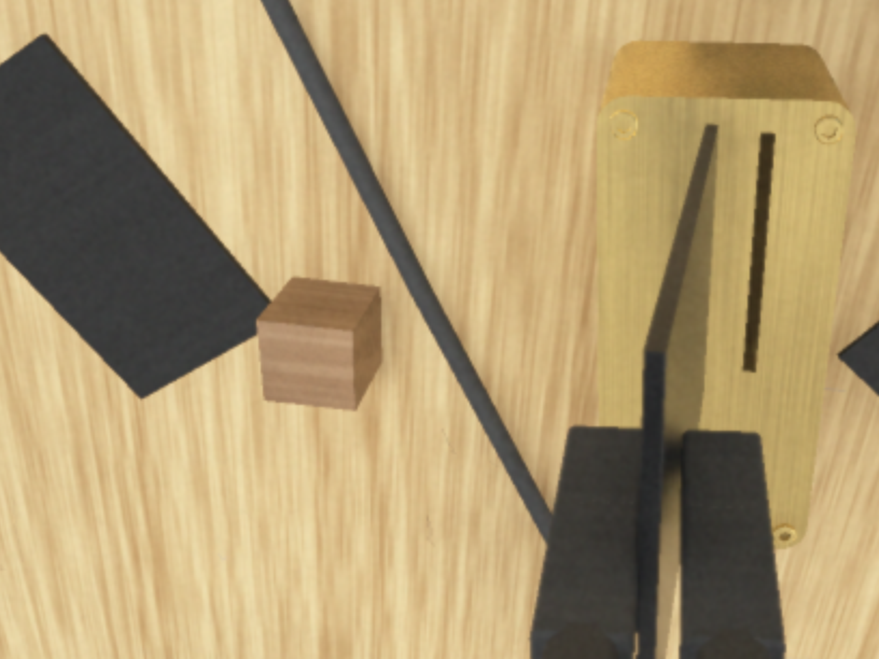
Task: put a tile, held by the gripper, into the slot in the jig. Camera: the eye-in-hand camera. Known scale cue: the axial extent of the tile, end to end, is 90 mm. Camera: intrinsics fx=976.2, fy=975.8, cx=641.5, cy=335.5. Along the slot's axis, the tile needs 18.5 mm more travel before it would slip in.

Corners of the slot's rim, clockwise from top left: [760, 132], [775, 133], [755, 372], [742, 371]
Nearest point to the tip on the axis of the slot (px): [764, 299]
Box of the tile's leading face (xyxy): [692, 123, 718, 388]
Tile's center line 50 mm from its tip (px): [681, 393]
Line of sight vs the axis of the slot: 25°

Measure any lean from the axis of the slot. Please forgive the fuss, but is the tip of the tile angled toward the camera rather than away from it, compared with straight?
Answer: No

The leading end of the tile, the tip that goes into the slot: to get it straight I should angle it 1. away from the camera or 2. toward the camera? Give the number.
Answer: 2

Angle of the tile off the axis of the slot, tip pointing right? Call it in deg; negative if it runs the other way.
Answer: +5

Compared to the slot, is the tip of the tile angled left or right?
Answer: Right.

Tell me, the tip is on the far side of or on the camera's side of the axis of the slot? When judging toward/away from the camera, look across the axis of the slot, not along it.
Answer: Camera's side

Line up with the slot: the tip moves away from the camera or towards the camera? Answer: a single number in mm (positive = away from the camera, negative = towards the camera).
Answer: +8.7
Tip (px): [705, 264]
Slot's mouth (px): [758, 260]
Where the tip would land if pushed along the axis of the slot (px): [703, 227]
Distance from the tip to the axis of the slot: 13.8 mm
